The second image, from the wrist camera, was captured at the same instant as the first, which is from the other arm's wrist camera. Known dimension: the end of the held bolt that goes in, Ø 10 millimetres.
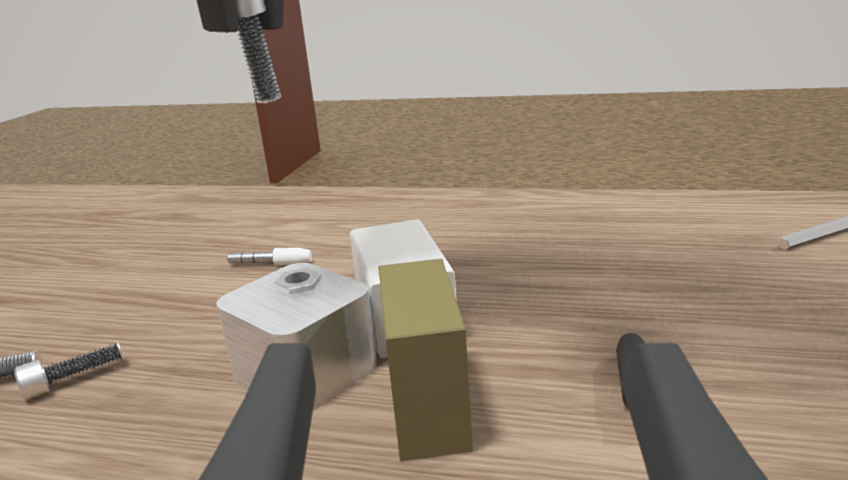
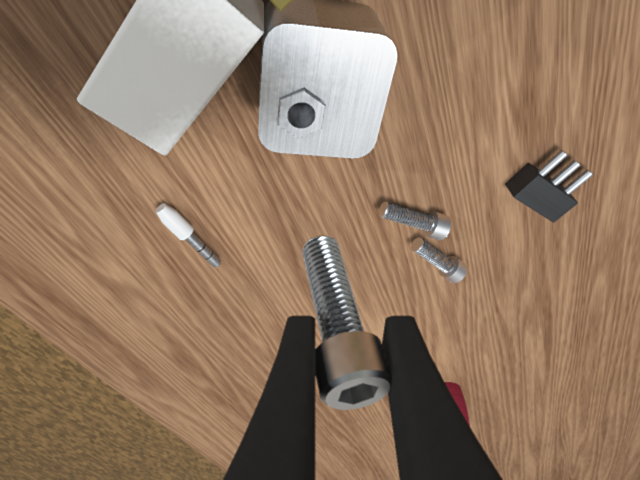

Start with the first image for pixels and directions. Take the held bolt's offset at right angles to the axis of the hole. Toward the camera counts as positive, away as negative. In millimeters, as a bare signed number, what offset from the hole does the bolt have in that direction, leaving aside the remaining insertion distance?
2
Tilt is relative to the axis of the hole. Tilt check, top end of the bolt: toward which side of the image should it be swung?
Right
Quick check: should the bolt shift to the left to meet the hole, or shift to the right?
It should shift to the left.
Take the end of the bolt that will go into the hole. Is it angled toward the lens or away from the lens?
Away from the lens
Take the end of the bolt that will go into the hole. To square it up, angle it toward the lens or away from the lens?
Toward the lens
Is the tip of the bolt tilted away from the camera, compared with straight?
Yes
